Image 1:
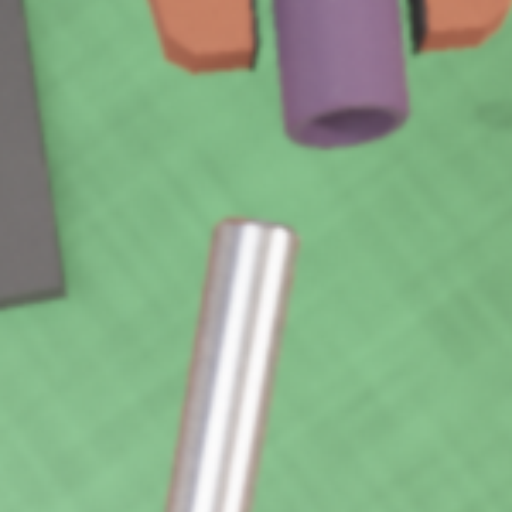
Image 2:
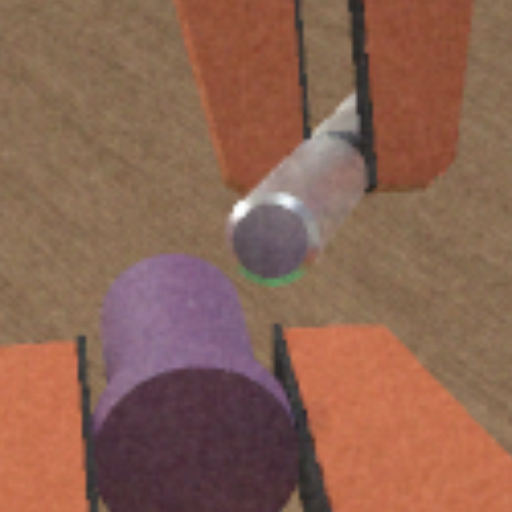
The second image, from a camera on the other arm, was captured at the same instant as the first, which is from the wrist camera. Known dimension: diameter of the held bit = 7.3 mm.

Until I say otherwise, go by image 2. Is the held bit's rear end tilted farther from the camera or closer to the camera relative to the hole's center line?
farther
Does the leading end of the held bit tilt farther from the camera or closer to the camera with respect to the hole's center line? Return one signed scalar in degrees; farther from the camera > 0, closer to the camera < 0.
-14
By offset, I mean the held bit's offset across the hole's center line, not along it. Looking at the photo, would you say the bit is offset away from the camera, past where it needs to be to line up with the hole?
No
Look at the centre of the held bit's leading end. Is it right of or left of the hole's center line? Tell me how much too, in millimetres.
right, 9 mm
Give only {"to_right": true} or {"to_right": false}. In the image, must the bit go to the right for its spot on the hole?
{"to_right": false}
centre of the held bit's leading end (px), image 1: (258, 224)
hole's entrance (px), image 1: (347, 127)
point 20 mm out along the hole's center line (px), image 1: (370, 359)
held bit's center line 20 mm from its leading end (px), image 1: (216, 464)
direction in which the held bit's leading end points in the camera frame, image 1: [0.16, -0.98, -0.11]
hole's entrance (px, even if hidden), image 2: (170, 317)
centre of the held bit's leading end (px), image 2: (270, 240)
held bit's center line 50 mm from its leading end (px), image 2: (347, 151)
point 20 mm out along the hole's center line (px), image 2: (153, 222)
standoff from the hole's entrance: 8 mm
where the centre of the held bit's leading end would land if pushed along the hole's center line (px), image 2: (282, 281)
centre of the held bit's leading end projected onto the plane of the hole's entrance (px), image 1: (249, 127)
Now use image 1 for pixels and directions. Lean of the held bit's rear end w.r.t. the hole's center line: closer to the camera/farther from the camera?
farther
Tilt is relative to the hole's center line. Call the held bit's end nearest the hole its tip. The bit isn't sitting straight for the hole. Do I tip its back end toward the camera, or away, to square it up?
Toward
